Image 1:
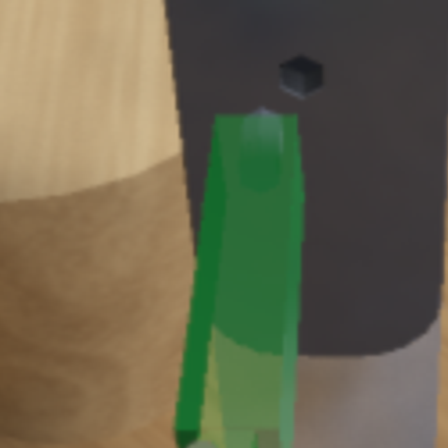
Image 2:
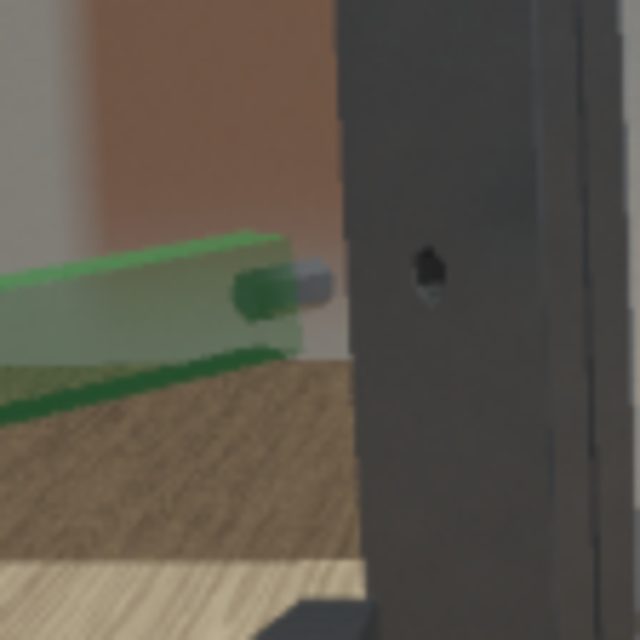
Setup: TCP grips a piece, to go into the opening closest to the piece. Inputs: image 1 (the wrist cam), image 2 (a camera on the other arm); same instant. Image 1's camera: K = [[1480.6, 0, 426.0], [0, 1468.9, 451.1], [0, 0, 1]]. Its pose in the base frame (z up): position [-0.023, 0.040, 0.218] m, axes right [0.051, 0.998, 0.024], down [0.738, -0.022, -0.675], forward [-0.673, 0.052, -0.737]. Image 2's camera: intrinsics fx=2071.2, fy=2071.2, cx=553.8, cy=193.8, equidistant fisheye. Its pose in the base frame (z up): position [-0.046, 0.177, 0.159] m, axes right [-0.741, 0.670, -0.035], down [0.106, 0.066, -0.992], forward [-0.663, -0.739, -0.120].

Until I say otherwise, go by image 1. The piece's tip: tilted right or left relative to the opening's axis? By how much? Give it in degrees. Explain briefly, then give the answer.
Tip at (263, 124)
30 mm back along its center line: (244, 339)
If it were straight, that would be at (242, 327)
The difference has a component of 3.4 px right
At about 11.64 px/mm, that's 3.4 / 11.64 = 0.3 mm
Its rear end leans asin(0.3 / 30) = 1° that way, so its tip points left
Final answer: 1° left

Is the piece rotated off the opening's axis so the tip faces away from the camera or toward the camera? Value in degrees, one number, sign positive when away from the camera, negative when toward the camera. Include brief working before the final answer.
If it were straight, the piece would be seen about 35° from end-on
It's seen about 38° from end-on
Its rear end leans 38 - 35 = 3° away from the camera, so its tip points toward the camera
Final answer: -3

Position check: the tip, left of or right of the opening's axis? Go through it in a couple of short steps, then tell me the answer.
Tip at (263, 124), opening at (302, 76)
Gap along the axis ≈ 9.0 mm
Pushed straight in, it lands at (269, 74)
Its miss has a component of 33.1 px left
Scale that way ≈ 9.68 px/mm
Offset = 33.1 / 9.68 = 3.4 mm
Final answer: Left

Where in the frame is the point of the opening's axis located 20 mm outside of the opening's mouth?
(292, 194)

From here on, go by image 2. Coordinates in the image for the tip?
(322, 281)

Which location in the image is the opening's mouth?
(429, 275)

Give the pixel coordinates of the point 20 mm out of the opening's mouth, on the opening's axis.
(233, 306)

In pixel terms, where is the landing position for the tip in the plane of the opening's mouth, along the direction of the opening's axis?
(406, 268)

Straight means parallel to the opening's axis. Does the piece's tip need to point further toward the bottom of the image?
Yes

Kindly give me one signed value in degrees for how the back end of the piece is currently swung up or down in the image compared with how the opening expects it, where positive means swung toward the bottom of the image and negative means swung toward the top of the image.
+3°
